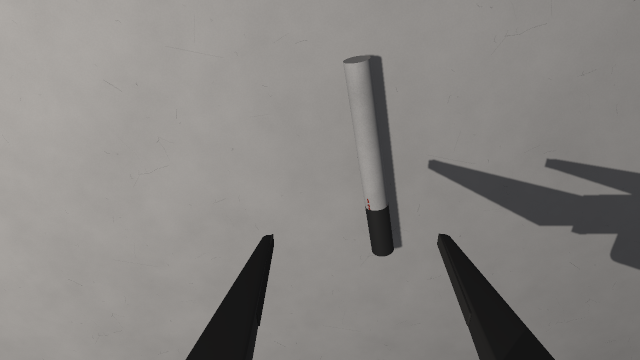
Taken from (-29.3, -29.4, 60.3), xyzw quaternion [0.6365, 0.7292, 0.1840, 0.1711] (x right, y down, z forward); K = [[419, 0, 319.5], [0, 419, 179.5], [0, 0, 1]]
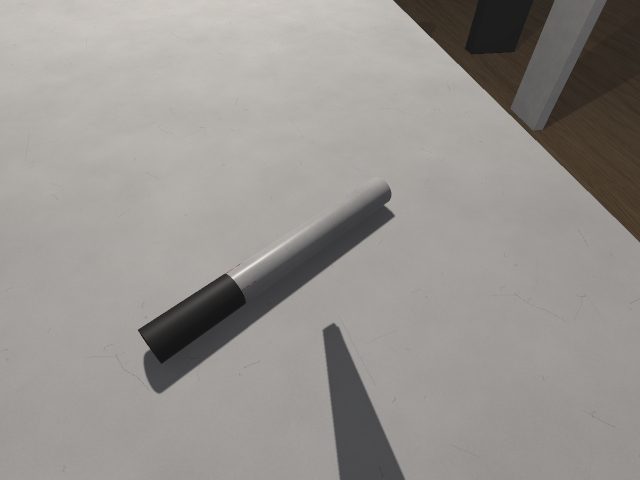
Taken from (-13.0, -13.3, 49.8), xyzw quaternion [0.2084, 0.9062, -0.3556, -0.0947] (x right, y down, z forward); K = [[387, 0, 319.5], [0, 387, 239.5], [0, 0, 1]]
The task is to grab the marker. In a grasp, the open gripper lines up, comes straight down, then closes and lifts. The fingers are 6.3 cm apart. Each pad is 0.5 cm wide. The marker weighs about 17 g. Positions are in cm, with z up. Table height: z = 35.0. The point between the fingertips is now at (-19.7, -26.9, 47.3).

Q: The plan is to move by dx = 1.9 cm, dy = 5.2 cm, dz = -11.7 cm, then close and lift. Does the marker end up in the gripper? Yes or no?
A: No
